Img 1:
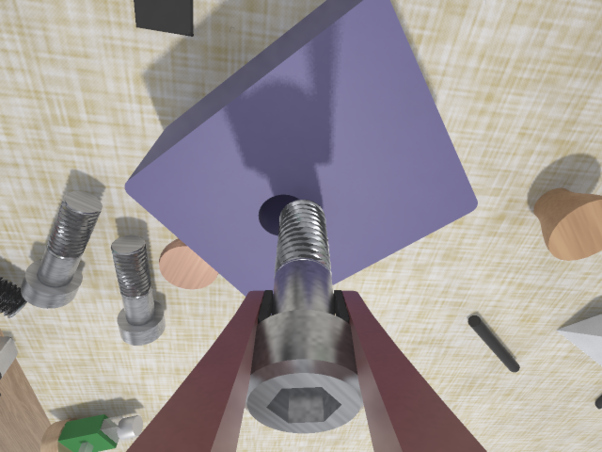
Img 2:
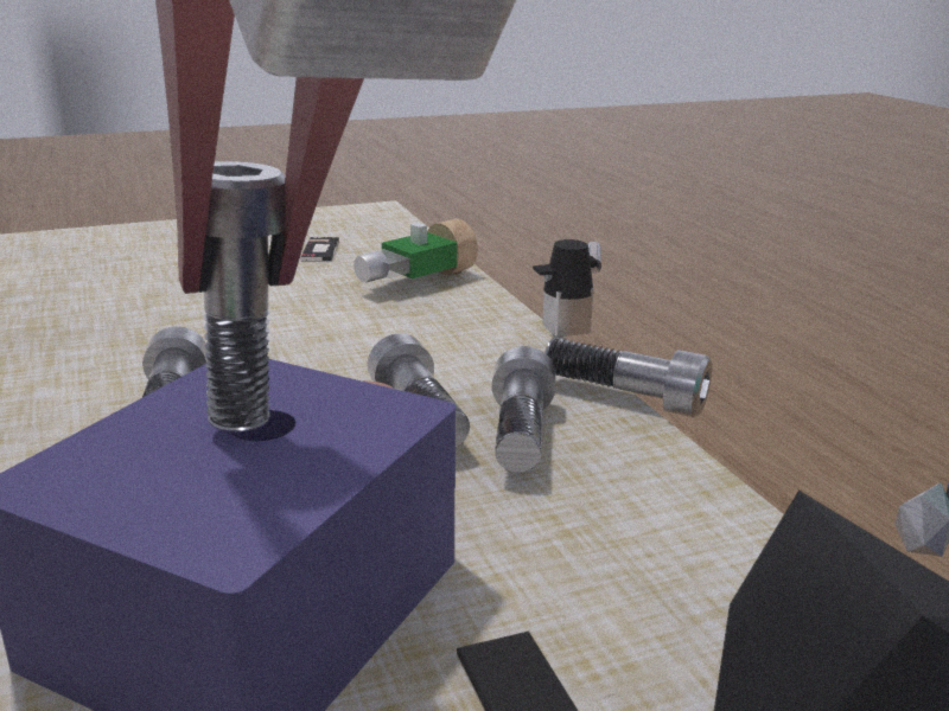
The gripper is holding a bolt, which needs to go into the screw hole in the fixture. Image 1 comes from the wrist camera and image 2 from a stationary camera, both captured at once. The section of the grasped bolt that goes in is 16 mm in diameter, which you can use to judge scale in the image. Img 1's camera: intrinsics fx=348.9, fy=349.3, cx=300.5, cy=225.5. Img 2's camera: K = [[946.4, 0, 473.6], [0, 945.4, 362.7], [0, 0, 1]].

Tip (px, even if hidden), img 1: [302, 218]
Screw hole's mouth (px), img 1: [283, 216]
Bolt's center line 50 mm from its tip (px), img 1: [303, 340]
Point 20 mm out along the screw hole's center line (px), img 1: [285, 251]
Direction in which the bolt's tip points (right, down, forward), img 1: [0.00, -0.57, 0.82]
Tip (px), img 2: [238, 419]
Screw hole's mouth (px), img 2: [262, 425]
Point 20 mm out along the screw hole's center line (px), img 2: [256, 356]
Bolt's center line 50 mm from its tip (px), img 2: [235, 232]
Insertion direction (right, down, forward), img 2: [-0.01, 0.91, 0.41]
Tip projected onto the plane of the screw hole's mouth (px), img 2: [240, 432]
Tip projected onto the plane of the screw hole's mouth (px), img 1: [301, 212]
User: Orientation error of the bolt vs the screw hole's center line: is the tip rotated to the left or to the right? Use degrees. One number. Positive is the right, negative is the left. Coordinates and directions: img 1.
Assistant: 4
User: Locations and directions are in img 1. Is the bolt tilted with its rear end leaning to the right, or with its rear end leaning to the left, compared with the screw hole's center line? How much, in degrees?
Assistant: Left, 4 degrees
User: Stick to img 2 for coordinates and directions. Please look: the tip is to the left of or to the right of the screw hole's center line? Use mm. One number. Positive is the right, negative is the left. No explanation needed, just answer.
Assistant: -6.0
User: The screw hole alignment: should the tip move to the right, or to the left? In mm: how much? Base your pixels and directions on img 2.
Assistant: Right, 6.0 mm
